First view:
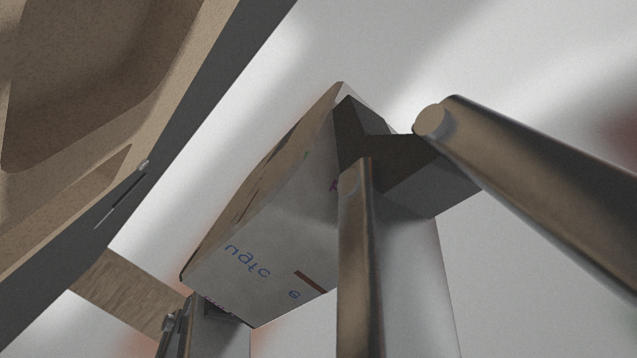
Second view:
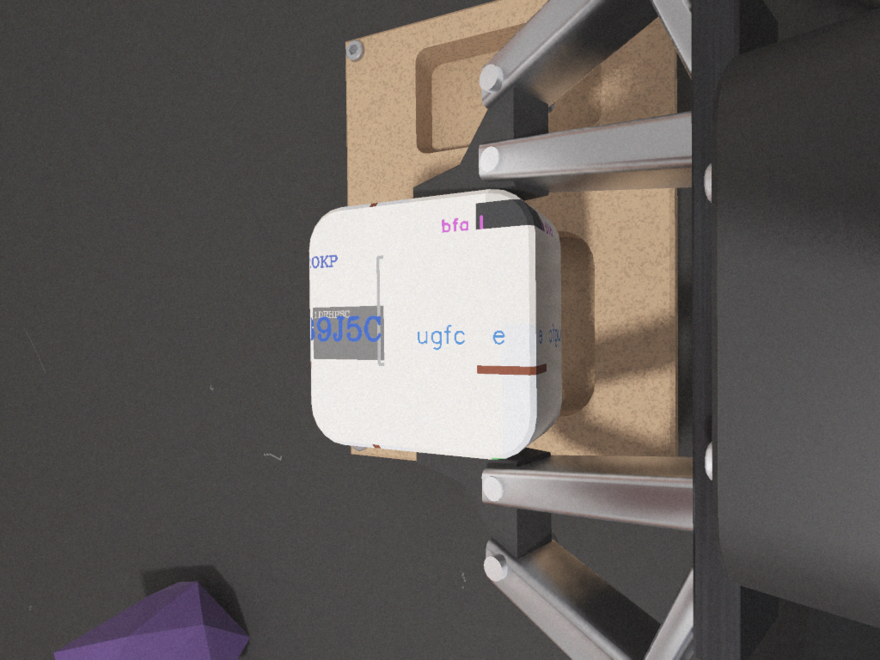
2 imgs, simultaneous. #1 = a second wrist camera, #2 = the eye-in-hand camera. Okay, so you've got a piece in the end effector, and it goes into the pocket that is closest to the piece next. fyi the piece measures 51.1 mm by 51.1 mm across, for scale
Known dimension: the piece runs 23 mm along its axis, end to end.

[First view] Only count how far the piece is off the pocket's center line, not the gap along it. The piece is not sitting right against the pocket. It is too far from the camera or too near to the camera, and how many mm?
Too near to the camera, by 1.2 mm.
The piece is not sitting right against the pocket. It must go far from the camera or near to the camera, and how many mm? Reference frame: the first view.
Far from the camera, by 1.2 mm.
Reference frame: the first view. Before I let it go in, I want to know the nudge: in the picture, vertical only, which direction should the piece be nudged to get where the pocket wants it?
Up
